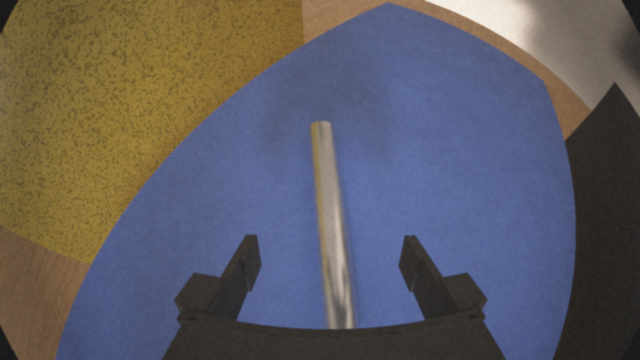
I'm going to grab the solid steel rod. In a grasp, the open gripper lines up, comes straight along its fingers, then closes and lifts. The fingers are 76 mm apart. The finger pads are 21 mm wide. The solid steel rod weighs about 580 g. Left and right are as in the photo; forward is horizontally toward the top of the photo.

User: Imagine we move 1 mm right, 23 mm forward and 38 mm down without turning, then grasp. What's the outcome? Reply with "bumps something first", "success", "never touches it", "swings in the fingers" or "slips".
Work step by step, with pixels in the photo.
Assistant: Open fingertips: (277, 229) and (382, 229)
Their height above the table: 11 mm
Way in: clear.
The fingers overlap it by 27 mm from their tips.
Width at the pads: 24 mm
Once gripped, the pads press on it about 5° from head-on.
Weight: about 580 g
Center of mass: (331, 225)
The pads can hold that.
Answer: success

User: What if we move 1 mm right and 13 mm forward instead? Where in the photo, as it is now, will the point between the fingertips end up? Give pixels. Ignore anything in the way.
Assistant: (331, 229)

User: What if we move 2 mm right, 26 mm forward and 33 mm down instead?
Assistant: (331, 224)

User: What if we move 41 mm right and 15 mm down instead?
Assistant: (397, 254)

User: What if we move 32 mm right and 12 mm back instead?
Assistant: (392, 273)

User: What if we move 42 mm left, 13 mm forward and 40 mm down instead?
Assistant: (270, 242)

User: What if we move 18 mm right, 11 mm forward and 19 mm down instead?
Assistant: (359, 239)

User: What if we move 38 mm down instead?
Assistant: (329, 261)
